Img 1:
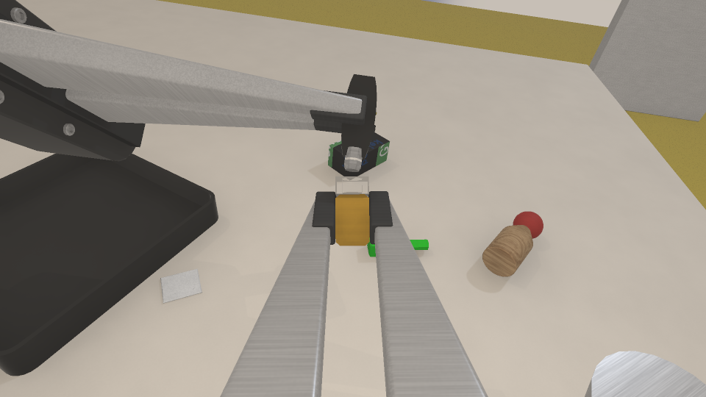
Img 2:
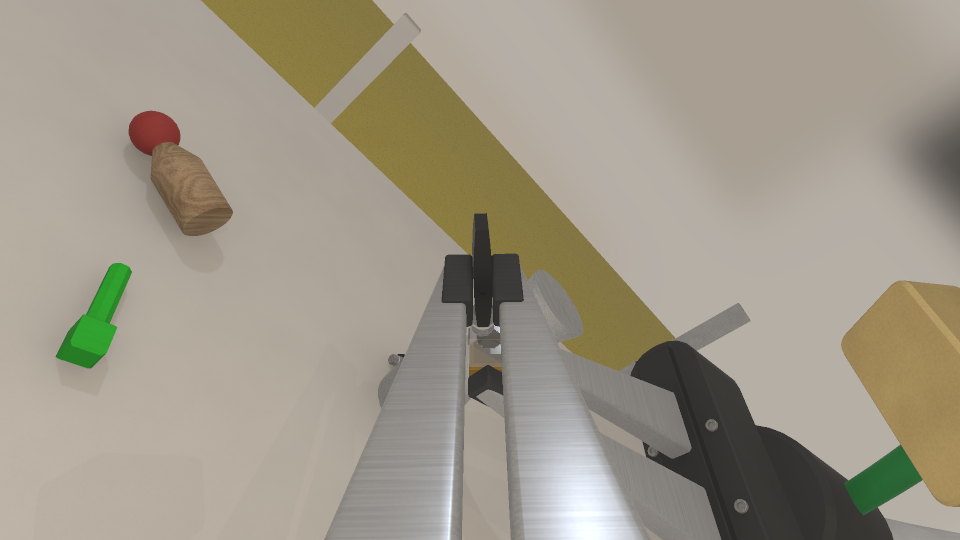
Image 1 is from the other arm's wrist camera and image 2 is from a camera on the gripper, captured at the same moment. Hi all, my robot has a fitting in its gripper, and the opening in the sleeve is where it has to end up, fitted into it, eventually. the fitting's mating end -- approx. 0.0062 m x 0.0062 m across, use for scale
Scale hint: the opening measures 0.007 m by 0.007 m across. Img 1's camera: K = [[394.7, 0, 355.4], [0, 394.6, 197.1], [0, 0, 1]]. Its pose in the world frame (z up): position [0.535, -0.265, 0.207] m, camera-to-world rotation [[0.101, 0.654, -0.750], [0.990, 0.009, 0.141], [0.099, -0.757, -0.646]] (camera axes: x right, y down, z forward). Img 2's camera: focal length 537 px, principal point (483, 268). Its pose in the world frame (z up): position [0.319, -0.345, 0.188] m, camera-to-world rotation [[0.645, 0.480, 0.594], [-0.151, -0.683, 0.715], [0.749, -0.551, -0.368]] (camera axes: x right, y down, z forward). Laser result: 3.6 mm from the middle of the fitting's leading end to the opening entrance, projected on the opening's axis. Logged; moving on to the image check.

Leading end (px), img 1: (351, 170)
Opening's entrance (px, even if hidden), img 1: (352, 179)
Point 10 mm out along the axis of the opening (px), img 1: (351, 152)
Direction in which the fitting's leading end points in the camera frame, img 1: [-0.13, 0.98, -0.15]
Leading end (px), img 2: (482, 330)
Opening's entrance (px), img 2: (489, 338)
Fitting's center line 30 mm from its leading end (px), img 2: (481, 243)
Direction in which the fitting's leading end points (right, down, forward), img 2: [0.01, 0.81, 0.58]
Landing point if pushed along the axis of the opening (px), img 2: (482, 338)
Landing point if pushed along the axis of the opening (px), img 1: (352, 180)
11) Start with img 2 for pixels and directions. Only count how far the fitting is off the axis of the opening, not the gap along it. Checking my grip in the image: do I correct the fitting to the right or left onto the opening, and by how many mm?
Right, 1.9 mm
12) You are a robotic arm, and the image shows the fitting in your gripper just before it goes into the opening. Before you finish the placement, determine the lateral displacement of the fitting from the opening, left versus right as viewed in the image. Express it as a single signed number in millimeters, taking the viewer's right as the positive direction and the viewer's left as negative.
-1.9 mm
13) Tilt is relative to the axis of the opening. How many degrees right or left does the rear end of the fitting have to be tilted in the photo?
2° right.
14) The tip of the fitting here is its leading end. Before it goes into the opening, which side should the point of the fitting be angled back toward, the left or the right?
It should be angled back toward the left.
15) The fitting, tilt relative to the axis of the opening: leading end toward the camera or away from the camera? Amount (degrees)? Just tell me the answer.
Toward, 8 deg
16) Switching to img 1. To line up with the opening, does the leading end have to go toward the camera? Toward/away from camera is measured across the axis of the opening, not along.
Yes
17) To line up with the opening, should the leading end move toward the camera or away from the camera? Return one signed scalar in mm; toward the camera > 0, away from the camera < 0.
1.9
